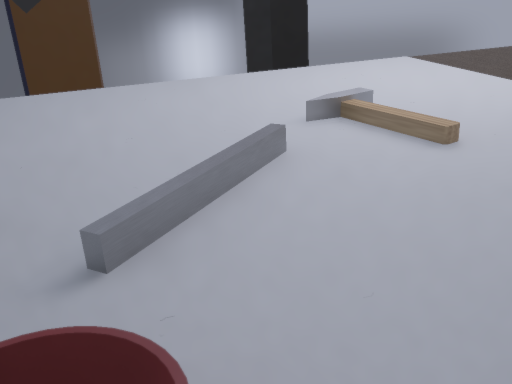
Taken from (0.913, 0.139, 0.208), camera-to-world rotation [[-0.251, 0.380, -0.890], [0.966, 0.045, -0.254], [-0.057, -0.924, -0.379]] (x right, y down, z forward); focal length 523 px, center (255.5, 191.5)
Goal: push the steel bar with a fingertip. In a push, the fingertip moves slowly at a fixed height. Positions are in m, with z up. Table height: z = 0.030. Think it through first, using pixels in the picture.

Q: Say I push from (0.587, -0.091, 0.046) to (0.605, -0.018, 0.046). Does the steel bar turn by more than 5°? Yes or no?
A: Center of mass: (208, 180)
Path: (88, 211) to (164, 227)
Looking along the push, its line passes 0.093 m right of the center of mass.
Pushing on the right turns it counterclockwise.
Answer: Yes
